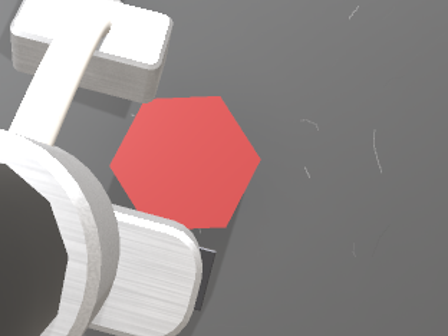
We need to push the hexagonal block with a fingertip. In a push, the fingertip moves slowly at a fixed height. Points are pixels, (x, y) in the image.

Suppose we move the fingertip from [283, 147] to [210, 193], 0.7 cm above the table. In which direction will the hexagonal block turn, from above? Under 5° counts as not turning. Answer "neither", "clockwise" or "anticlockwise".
clockwise
